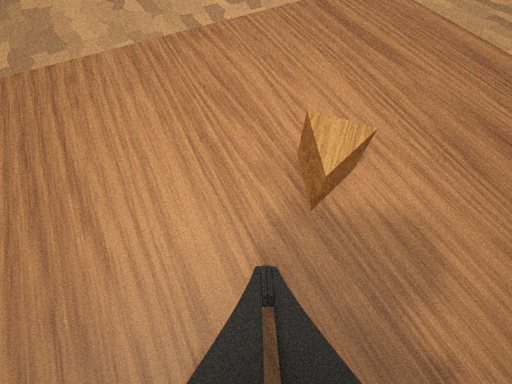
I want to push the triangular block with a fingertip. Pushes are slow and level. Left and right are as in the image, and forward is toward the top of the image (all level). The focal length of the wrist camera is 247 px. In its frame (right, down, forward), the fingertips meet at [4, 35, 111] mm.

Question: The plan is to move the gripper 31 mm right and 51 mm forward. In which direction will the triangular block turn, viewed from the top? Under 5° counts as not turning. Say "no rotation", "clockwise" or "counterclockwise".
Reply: counterclockwise

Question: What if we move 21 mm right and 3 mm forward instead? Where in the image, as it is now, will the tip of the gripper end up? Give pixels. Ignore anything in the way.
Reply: [312, 263]

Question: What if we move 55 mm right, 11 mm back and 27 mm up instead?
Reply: [432, 287]

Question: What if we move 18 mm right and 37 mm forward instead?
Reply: [298, 197]
